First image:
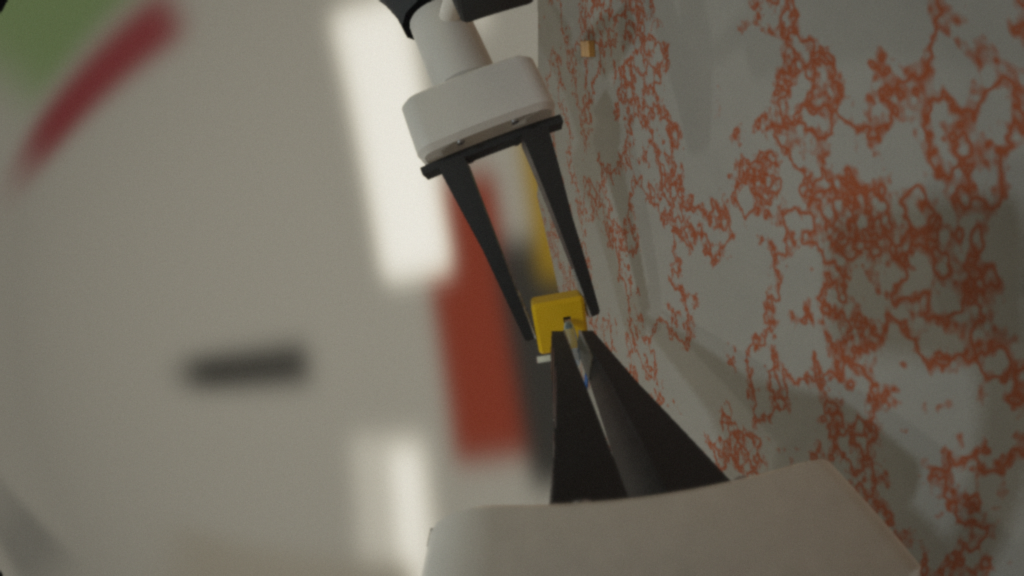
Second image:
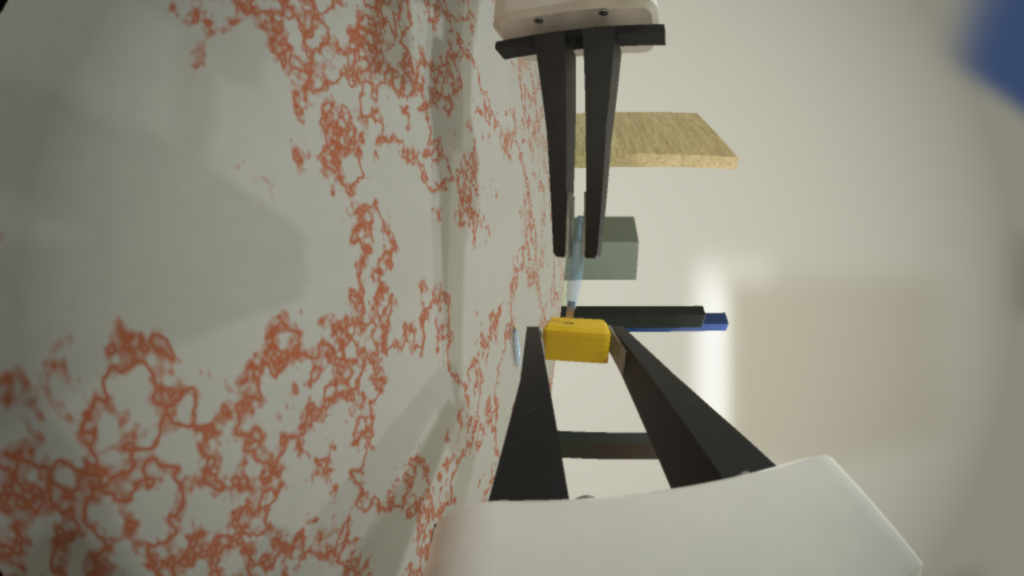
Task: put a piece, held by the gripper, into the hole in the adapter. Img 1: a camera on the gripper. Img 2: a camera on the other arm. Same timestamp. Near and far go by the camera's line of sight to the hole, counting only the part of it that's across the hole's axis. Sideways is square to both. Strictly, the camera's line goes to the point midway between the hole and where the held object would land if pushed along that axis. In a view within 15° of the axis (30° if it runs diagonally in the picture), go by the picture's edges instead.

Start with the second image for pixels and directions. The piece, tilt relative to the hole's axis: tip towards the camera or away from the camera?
towards
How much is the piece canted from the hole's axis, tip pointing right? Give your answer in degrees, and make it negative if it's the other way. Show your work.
Tip at (569, 317)
30 mm back along its center line: (577, 256)
If it were straight, that would be at (572, 256)
The difference has a component of 5.0 px right
At about 2.06 px/mm, that's 5.0 / 2.06 = 2.4 mm
Its rear end leans asin(2.4 / 30) = 5° that way, so its tip points left
Answer: -5
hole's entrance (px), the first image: (567, 319)
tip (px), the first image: (567, 320)
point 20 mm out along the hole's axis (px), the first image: (572, 331)
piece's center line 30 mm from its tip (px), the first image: (571, 344)
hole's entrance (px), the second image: (569, 323)
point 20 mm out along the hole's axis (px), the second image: (571, 282)
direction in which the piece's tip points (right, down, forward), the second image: [-0.13, 0.99, 0.05]
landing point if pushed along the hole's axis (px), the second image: (569, 323)
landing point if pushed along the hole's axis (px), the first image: (567, 319)
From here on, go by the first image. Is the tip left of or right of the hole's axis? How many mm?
0.0 mm
